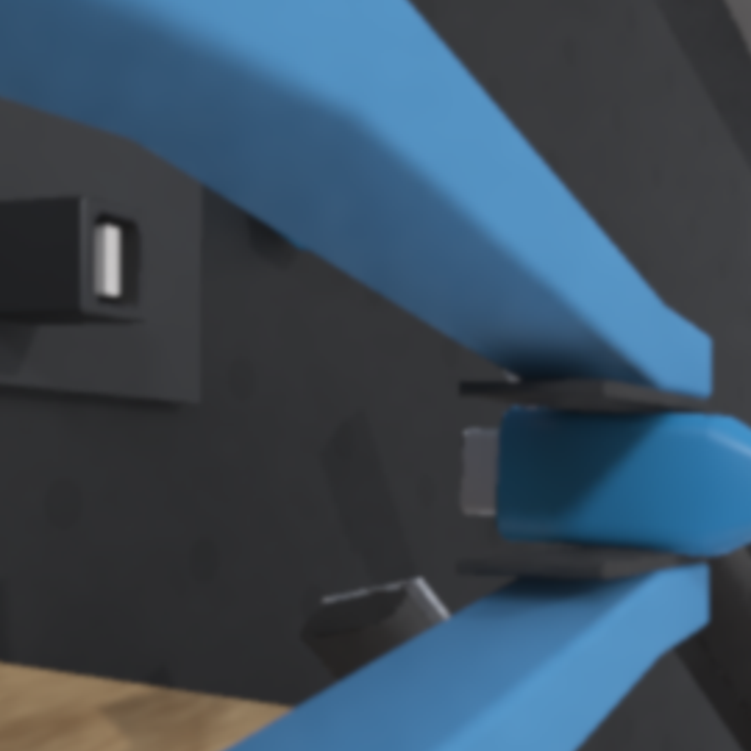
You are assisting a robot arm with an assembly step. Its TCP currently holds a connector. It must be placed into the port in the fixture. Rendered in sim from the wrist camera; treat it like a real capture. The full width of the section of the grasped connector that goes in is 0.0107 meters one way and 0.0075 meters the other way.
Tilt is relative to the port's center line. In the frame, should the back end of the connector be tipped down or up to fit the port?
up
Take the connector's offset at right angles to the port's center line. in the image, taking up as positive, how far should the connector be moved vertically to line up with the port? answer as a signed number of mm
+27.6 mm
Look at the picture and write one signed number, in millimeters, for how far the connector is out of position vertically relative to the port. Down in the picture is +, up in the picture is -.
+27.6 mm
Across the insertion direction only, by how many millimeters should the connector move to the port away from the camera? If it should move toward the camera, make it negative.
-11.0 mm
